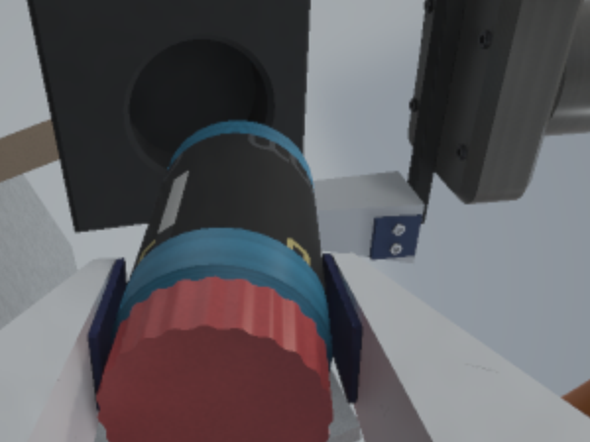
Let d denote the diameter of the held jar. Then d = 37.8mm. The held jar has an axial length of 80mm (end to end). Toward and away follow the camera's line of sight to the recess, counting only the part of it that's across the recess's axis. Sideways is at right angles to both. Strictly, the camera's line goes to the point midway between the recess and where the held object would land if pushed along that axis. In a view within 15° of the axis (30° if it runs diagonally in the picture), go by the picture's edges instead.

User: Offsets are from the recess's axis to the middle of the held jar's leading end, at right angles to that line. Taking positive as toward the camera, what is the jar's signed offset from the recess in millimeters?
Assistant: -8.4 mm
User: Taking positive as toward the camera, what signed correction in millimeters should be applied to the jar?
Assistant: +8.4 mm
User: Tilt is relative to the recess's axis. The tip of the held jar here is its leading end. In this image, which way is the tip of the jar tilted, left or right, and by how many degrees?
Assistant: Right, 13 degrees
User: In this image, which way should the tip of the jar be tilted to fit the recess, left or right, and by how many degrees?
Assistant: Left, 13 degrees
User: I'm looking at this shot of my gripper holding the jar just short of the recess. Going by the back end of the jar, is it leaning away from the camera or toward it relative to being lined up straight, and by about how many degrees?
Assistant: Toward the camera, 8°
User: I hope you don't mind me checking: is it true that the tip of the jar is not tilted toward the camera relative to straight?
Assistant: Yes
